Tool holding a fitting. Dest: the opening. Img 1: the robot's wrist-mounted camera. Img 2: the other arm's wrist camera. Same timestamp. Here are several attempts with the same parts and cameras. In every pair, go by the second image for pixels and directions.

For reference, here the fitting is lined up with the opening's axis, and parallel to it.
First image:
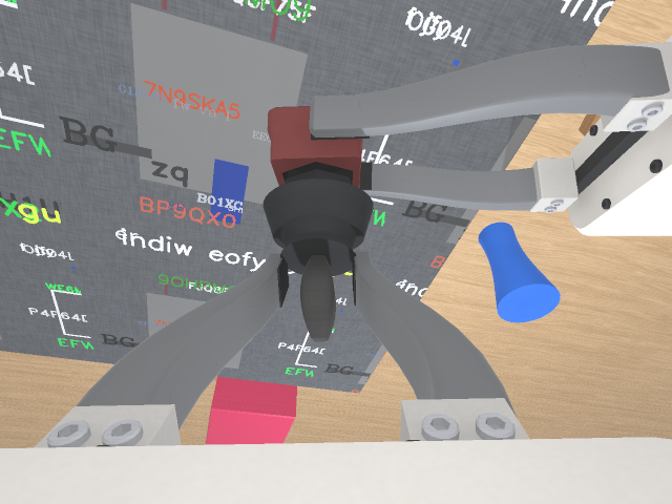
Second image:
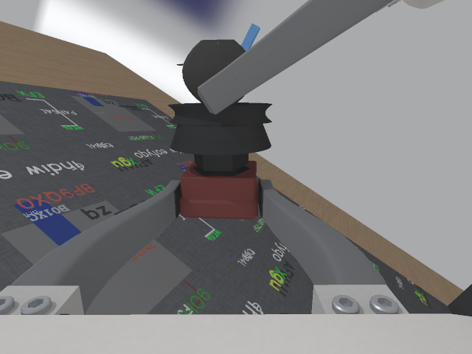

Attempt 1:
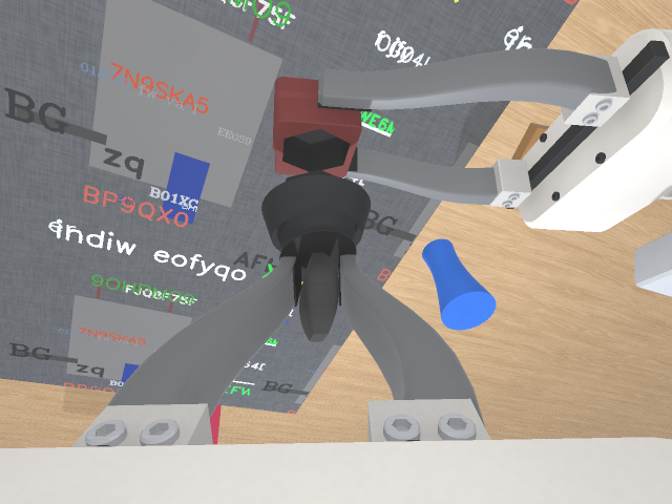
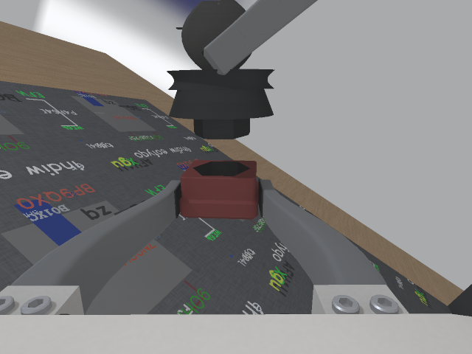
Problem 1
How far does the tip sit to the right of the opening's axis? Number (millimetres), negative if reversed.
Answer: 0.8
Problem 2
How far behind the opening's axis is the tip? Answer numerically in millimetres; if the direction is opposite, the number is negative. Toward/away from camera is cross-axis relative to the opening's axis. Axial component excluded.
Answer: 0.1
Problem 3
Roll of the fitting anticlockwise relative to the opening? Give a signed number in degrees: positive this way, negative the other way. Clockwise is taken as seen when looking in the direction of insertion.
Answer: 0
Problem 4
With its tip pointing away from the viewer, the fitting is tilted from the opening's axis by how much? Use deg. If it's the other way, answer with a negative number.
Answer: 0
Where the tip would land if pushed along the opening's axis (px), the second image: [222, 168]
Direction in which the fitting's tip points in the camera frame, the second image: [0.01, 0.95, 0.31]
